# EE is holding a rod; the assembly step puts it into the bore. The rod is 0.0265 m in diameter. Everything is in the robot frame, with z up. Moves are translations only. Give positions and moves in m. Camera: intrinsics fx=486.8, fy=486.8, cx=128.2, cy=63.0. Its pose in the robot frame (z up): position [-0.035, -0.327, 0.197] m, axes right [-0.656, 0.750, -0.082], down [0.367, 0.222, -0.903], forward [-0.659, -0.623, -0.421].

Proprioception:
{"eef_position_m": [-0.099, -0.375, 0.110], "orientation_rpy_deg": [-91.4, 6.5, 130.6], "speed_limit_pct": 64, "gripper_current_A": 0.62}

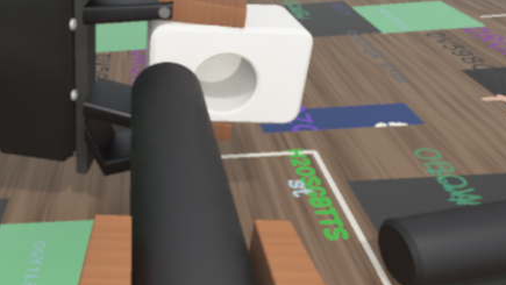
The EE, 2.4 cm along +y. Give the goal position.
[-0.099, -0.351, 0.110]
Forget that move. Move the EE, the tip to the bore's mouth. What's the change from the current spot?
[-0.031, 0.007, -0.009]
